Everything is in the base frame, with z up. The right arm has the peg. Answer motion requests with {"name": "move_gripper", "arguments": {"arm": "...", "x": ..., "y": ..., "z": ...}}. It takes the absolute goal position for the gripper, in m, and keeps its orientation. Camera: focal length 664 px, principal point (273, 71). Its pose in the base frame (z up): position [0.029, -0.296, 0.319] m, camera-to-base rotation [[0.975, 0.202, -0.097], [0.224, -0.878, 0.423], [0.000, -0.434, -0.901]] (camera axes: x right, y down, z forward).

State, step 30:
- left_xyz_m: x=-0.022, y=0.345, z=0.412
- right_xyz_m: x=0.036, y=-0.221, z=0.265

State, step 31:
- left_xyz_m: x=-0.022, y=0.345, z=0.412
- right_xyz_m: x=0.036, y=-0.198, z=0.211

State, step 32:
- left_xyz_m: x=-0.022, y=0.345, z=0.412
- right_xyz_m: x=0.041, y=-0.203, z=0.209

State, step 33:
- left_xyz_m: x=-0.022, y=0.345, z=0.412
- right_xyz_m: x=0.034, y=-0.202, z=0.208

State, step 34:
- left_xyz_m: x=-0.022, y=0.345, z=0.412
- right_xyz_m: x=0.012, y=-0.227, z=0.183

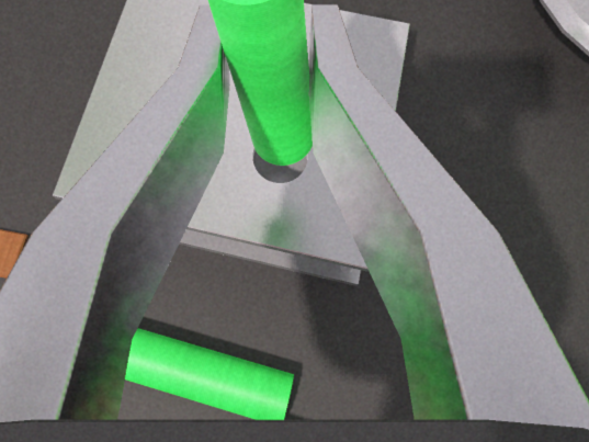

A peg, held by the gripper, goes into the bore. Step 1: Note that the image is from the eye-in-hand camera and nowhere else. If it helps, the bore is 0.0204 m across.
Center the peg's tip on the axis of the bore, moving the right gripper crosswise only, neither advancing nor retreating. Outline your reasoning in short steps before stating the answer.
Now at x=0.012, y=-0.227, z=0.183
Move by x=-0.003, y=0.013, z=0.000
x: 0.012 - 0.003 = 0.009
y: -0.227 + 0.013 = -0.214
z: 0.183 + 0.000 = 0.183
Answer: {"name": "move_gripper", "arguments": {"arm": "right", "x": 0.009, "y": -0.214, "z": 0.183}}

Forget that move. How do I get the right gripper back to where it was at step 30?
{"name": "move_gripper", "arguments": {"arm": "right", "x": 0.036, "y": -0.221, "z": 0.265}}

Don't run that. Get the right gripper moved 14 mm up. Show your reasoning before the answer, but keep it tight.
Now at x=0.012, y=-0.227, z=0.183
Move by x=0.000, y=0.000, z=0.014
x: 0.012 + 0.000 = 0.012
y: -0.227 + 0.000 = -0.227
z: 0.183 + 0.014 = 0.197
Answer: {"name": "move_gripper", "arguments": {"arm": "right", "x": 0.012, "y": -0.227, "z": 0.197}}
